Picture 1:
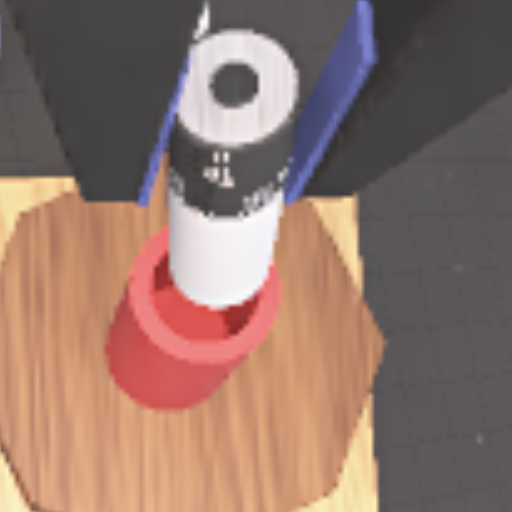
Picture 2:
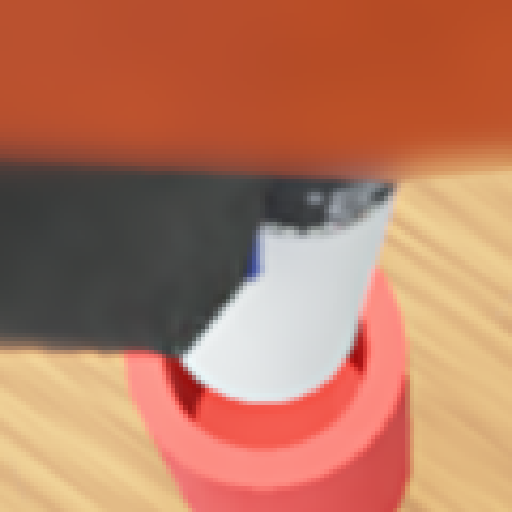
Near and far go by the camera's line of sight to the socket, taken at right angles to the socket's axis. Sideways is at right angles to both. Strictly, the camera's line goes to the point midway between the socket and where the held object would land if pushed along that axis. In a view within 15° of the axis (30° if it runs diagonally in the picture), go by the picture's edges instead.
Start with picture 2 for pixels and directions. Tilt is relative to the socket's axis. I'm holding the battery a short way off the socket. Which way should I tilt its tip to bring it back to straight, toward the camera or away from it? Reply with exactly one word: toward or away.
away

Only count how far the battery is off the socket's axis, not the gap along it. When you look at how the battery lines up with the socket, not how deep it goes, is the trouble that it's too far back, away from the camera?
No

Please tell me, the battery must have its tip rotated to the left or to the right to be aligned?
To the right.

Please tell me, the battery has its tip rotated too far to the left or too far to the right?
Too far to the left.

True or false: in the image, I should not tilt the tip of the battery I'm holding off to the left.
True
